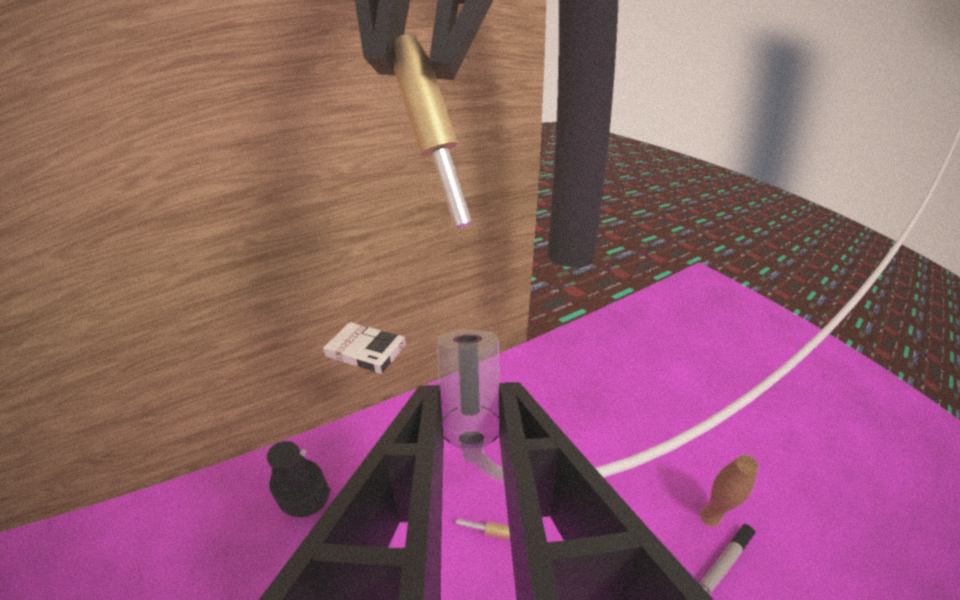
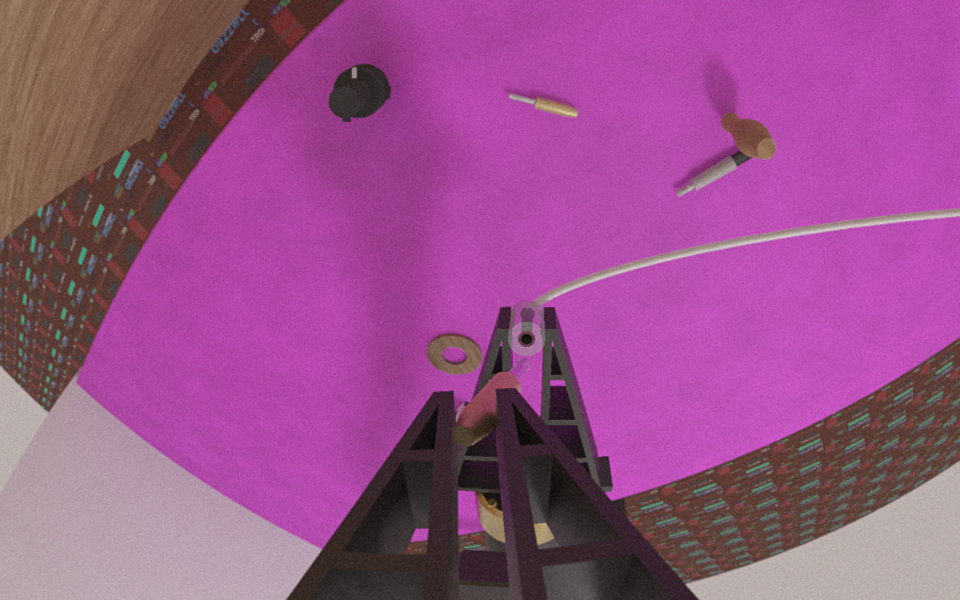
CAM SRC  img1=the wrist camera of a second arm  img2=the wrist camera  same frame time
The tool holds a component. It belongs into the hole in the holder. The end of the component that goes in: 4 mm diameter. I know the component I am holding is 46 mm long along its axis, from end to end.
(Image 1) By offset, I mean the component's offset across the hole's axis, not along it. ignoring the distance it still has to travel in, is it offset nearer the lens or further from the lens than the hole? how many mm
further from the lens, 3.0 mm
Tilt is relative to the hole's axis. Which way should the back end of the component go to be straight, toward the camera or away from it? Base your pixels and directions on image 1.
Toward the camera, by 6°.
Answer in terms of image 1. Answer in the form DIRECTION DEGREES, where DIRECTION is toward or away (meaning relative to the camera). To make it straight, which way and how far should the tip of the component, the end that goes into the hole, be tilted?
away 6
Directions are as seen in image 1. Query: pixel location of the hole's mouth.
(467, 338)
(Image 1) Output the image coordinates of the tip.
(463, 226)
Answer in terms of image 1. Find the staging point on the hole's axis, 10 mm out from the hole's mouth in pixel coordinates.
(466, 294)
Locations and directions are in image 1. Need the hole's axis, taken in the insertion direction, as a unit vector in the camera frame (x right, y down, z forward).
[0.03, 0.98, 0.22]
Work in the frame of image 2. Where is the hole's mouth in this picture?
(526, 339)
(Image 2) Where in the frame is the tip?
(525, 362)
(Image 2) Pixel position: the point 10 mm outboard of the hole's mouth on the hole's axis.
(526, 351)
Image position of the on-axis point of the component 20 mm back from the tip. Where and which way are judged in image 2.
(503, 388)
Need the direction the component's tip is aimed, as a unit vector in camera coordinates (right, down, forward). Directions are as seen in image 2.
[0.39, -0.22, 0.90]
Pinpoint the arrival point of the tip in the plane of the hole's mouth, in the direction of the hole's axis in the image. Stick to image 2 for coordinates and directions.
(526, 331)
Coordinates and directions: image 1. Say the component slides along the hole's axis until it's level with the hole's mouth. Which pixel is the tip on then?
(467, 334)
